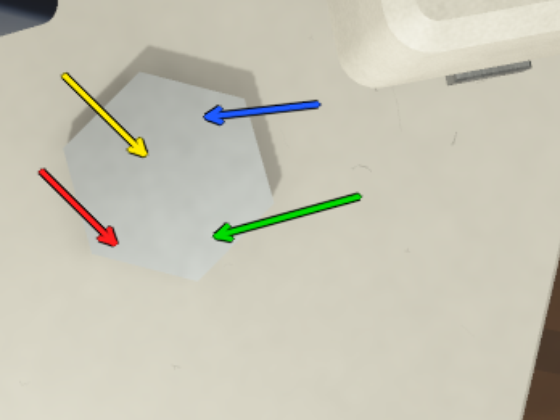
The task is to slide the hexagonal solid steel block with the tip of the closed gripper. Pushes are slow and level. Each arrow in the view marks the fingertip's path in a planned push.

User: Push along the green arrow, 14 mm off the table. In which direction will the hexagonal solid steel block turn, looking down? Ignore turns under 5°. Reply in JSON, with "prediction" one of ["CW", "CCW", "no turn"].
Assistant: {"prediction": "CW"}
